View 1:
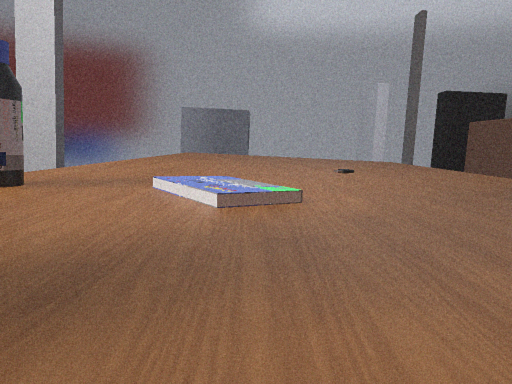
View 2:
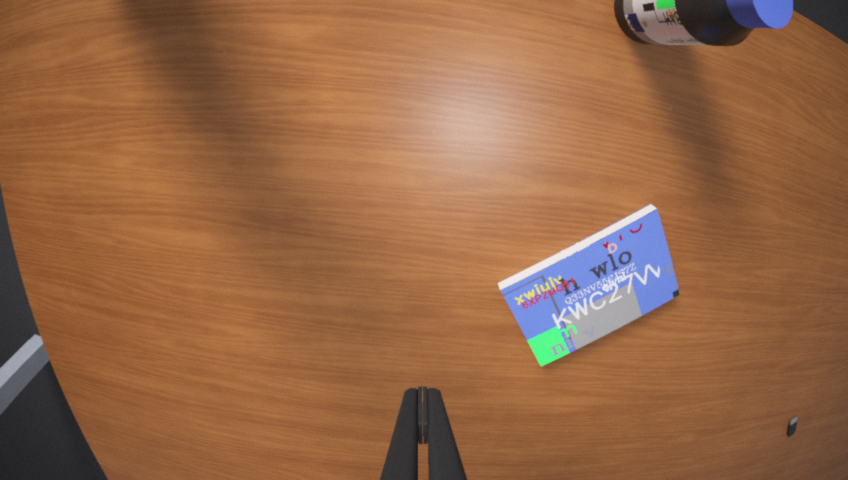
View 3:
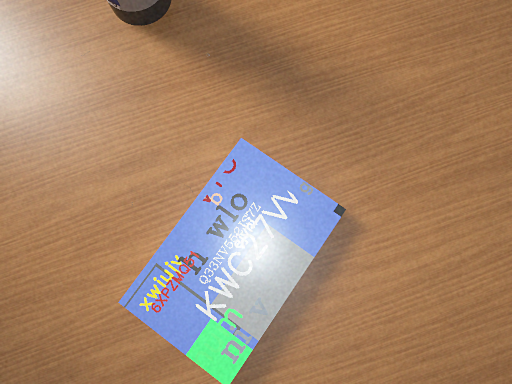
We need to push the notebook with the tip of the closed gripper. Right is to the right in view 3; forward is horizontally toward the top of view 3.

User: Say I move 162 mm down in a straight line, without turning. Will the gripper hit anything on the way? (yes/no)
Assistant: no
